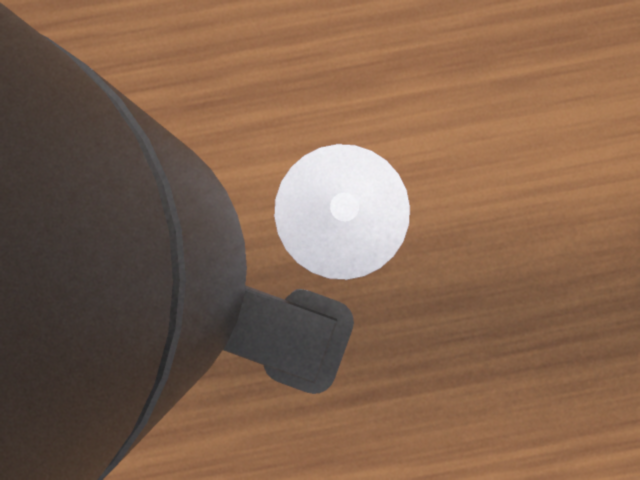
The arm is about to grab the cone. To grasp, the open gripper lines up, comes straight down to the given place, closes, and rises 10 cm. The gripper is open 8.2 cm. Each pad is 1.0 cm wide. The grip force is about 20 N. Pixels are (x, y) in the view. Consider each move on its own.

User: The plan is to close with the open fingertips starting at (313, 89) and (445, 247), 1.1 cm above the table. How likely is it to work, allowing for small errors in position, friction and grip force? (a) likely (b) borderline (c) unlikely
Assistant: c

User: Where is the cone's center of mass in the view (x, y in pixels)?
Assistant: (342, 210)

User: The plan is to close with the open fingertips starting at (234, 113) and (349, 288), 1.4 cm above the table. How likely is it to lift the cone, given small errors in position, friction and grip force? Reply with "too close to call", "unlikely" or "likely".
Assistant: unlikely
